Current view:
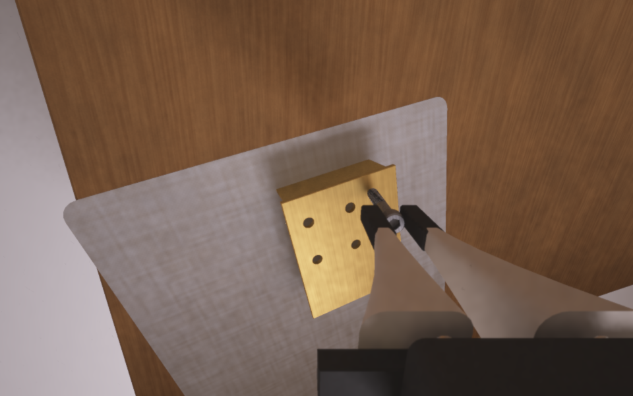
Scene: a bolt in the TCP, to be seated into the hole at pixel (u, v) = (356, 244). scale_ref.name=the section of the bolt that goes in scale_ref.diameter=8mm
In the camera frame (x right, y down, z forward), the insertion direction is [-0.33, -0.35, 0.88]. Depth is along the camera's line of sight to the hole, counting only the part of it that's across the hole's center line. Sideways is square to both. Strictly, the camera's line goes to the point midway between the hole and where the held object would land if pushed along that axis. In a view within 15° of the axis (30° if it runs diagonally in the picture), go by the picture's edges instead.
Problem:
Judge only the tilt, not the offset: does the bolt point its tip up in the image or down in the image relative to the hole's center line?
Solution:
Up
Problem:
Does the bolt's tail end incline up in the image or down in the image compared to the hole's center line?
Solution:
Down
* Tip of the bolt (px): [372, 193]
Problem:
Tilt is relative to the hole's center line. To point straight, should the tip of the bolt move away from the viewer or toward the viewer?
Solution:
toward
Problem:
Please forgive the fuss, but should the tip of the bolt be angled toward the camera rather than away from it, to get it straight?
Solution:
Yes
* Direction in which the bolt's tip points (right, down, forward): [0.00, -0.34, 0.94]
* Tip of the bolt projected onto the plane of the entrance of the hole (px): [369, 191]
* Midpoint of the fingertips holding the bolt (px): [388, 212]
